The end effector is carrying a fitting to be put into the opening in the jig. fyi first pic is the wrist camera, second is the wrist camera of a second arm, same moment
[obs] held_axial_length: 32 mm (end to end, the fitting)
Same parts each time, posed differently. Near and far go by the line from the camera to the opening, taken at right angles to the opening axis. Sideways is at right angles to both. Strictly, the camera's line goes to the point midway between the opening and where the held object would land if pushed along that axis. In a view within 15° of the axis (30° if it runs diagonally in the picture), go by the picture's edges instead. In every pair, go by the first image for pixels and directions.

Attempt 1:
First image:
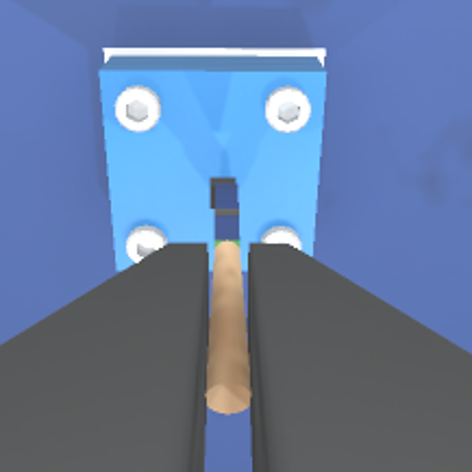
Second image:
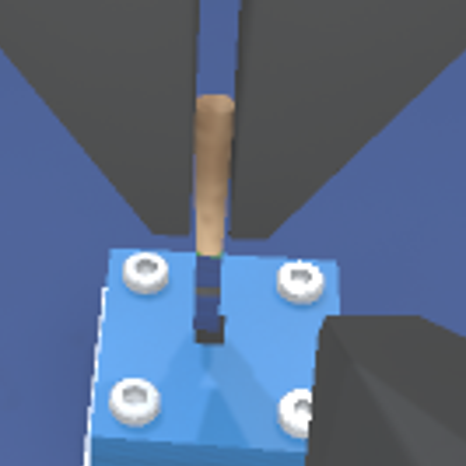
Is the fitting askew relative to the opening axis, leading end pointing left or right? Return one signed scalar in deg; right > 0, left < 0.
-0.8
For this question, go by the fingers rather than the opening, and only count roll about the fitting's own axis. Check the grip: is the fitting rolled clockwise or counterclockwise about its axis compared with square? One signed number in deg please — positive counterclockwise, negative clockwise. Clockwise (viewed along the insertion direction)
-0.1
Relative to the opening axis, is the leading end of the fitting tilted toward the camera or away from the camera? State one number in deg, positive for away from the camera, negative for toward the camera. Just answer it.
-16.7
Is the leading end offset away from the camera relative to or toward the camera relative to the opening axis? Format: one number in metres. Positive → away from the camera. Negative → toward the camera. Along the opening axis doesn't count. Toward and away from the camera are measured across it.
-0.0012
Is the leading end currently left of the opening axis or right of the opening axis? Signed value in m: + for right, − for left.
0.0006
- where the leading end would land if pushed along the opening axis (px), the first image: [226, 186]
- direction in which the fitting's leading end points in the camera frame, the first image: [-0.01, -0.65, 0.76]

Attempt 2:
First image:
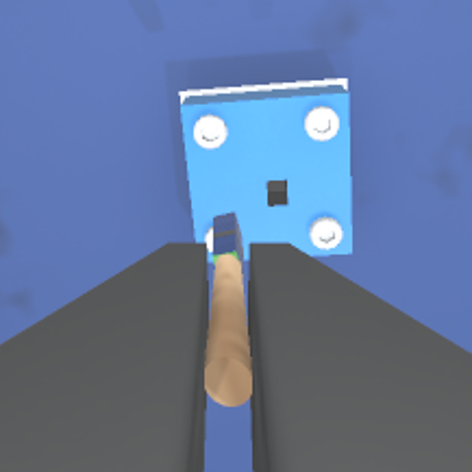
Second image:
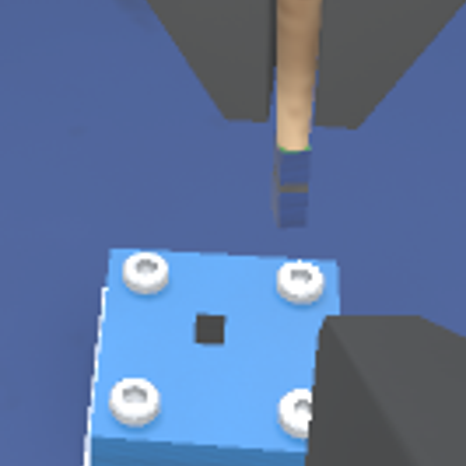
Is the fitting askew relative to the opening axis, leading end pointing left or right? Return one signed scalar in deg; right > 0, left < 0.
-1.9
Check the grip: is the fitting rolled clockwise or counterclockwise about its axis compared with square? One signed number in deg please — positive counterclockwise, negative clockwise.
14.1
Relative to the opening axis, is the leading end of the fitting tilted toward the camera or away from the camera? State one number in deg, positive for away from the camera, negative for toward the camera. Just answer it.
-6.2
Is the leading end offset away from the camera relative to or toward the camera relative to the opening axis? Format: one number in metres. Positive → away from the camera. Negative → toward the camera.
-0.0051
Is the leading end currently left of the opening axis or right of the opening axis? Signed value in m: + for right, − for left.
-0.0089
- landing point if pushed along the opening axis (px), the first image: [233, 170]
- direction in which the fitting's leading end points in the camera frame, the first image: [0.00, -0.40, 0.91]

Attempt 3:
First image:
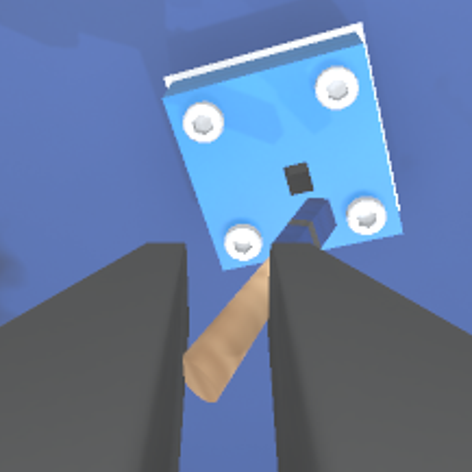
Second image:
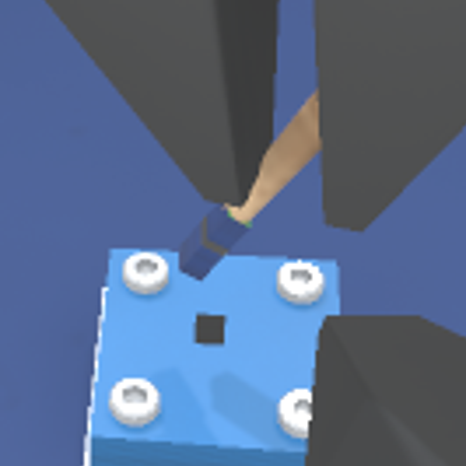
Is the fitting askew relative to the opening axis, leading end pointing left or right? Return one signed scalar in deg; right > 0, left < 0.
30.8
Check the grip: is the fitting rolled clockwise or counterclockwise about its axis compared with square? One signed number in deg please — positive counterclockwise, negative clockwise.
23.2
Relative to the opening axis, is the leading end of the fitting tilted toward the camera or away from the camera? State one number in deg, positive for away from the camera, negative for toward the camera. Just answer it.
-10.0
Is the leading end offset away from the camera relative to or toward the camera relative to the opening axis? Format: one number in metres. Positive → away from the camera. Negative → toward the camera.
-0.0003
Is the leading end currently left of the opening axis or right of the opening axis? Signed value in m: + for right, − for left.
0.0032
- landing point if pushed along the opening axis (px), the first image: [317, 175]
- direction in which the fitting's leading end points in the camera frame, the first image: [0.54, -0.54, 0.64]

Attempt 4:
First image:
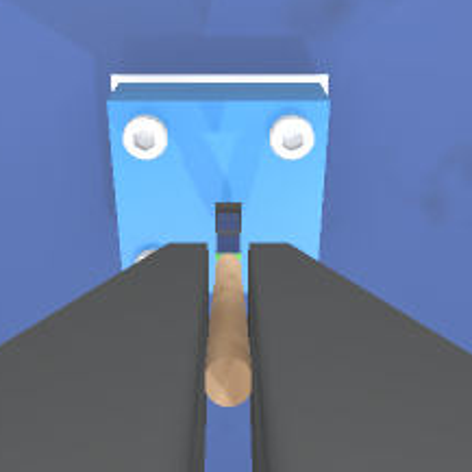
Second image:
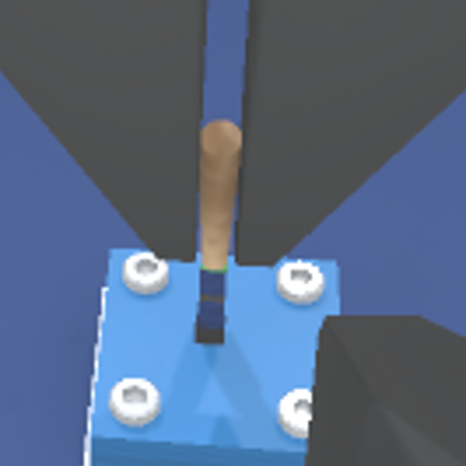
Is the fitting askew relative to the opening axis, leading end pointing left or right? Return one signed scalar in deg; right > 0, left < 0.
0.0
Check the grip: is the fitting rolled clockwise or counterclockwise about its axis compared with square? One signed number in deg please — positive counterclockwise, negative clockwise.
0.0
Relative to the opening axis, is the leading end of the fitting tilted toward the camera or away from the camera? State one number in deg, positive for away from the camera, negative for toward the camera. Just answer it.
0.0
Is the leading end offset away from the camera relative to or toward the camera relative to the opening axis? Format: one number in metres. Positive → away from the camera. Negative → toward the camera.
0.0000
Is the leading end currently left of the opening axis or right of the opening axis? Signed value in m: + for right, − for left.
0.0000
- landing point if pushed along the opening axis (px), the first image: [228, 217]
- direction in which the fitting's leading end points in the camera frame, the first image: [0.00, -0.40, 0.91]

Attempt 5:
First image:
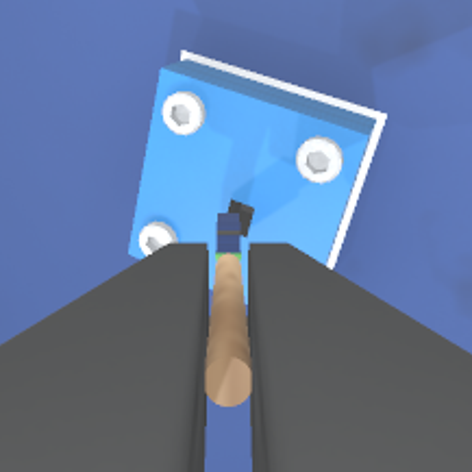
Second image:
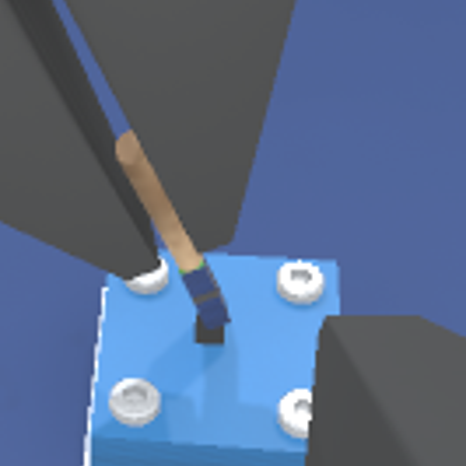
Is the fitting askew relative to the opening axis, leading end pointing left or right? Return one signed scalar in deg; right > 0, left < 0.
-19.4
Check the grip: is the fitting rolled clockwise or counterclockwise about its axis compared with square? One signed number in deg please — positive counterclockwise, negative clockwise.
0.0
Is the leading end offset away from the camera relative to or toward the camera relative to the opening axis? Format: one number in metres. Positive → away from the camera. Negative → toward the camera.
0.0010
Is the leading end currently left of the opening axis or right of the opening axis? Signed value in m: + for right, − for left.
-0.0004
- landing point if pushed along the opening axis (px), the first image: [233, 220]
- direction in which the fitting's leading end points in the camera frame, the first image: [0.00, -0.40, 0.91]

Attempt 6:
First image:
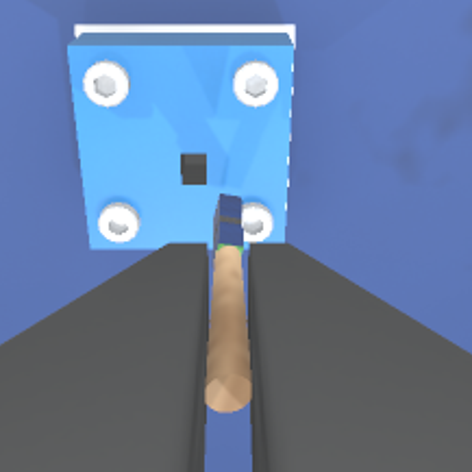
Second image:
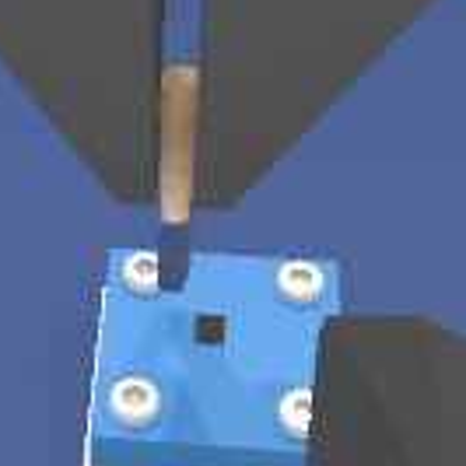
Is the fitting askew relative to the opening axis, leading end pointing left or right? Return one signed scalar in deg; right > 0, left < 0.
-1.0
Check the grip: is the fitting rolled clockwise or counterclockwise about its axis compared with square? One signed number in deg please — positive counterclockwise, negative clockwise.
-12.1
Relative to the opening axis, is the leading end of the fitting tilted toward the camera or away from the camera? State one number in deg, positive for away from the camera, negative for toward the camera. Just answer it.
-10.3
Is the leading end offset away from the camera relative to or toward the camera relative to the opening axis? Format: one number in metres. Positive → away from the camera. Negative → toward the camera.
0.0039
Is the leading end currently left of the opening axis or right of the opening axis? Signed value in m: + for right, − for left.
0.0057
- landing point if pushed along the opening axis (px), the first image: [227, 193]
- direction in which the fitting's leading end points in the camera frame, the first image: [-0.01, -0.56, 0.83]
